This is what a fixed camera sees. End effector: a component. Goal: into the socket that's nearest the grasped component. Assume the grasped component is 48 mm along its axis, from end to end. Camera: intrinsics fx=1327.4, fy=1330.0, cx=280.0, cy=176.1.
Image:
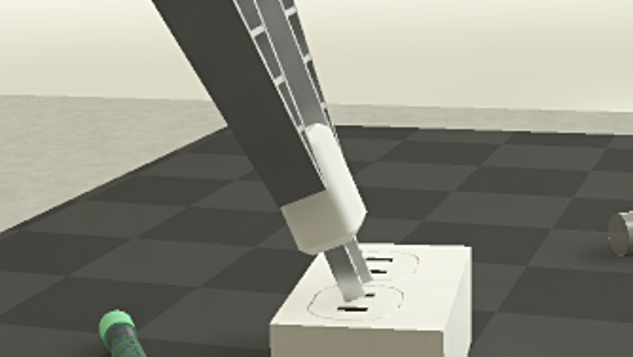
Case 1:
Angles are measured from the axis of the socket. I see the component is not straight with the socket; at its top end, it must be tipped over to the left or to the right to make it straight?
It must be tipped to the right.

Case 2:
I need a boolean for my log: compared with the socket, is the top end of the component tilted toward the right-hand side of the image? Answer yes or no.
no

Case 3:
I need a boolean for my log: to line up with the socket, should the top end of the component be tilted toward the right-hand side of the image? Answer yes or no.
yes

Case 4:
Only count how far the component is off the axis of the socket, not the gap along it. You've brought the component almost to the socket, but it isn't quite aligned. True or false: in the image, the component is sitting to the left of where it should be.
False

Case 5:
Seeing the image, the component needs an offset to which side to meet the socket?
The left

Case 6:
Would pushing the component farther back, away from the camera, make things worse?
Yes

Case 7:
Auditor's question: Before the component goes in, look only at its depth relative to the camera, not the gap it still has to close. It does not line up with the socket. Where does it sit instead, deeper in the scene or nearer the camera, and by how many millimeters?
Deeper in the scene, 5.2 mm
